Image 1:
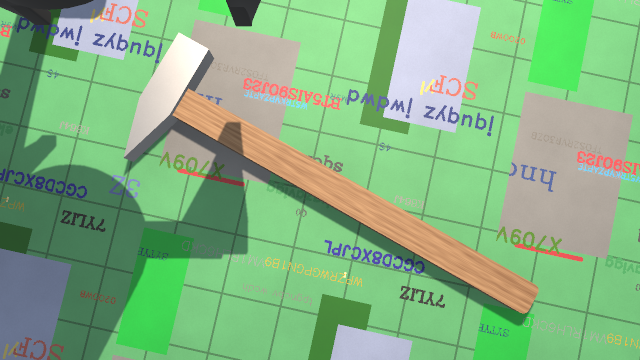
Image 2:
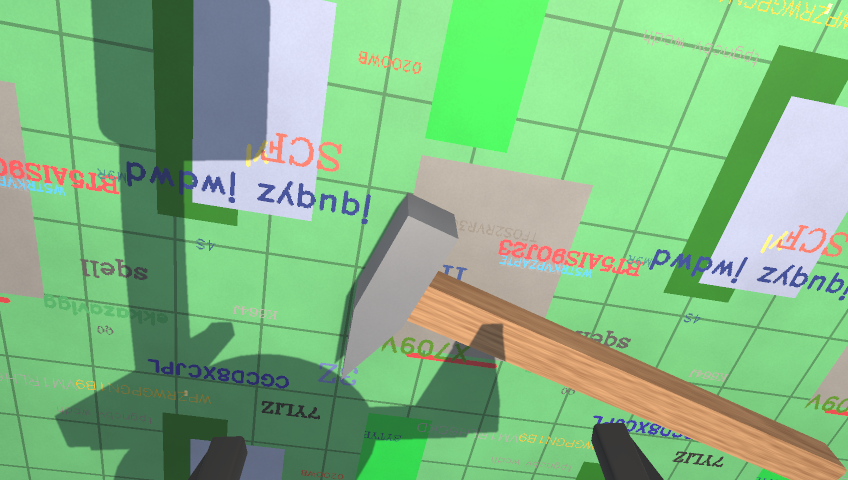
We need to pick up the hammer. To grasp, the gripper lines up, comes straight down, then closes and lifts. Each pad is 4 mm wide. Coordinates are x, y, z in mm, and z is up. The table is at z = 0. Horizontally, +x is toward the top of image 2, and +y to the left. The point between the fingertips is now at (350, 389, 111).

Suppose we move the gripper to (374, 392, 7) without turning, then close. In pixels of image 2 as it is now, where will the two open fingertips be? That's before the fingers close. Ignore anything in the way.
(291, 197) and (518, 191)

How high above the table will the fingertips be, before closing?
7 mm

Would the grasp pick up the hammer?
No
